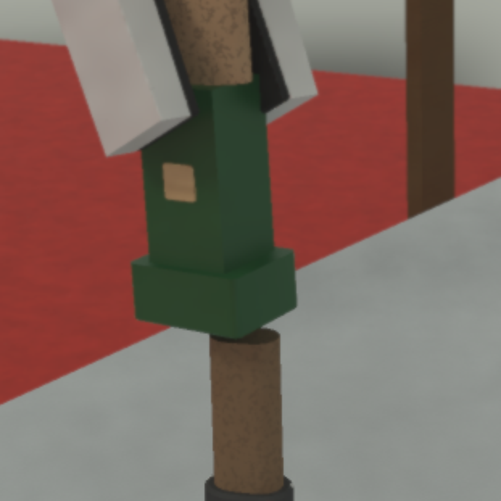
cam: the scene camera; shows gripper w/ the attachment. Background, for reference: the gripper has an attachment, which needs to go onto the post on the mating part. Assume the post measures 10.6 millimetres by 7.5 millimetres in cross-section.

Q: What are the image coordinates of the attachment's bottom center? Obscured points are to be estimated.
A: (216, 313)
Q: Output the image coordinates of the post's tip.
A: (244, 335)
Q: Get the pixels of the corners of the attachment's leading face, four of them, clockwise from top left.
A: (131, 320), (196, 289), (300, 307), (238, 340)
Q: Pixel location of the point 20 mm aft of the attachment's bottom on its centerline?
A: (207, 185)
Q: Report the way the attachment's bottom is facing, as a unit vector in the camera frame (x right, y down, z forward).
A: [0.08, 0.98, 0.18]
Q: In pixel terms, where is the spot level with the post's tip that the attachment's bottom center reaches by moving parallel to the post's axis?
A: (216, 332)
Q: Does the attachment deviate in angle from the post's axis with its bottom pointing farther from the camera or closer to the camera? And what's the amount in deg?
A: 0°
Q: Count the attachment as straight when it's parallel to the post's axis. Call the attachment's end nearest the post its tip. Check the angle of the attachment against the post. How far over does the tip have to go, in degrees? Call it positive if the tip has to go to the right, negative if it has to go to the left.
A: -2°
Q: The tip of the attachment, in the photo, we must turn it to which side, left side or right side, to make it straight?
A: left
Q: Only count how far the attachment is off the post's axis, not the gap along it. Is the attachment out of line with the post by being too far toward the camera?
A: No
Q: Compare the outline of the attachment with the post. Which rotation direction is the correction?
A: Counterclockwise
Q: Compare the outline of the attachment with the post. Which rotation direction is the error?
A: Clockwise
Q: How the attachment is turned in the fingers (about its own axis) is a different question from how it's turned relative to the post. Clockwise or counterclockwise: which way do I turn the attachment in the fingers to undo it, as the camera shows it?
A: clockwise
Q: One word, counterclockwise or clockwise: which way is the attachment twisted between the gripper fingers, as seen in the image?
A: counterclockwise
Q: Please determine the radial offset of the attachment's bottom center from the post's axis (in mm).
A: 4.3
